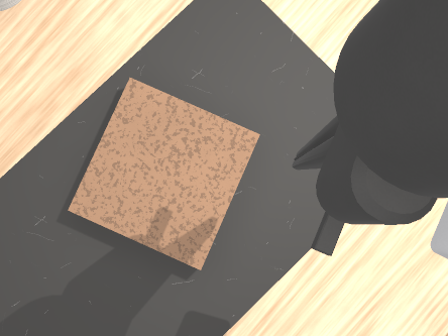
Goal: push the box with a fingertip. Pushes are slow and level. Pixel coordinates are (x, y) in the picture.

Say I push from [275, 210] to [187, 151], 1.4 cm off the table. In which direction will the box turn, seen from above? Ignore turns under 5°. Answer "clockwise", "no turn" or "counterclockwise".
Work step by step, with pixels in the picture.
In the picture, it goes mostly left.
The center of mass is at [164, 173].
The push's line passes above the center of mass.
Pushing left, above the center of mass, turns it counterclockwise.
Answer: counterclockwise
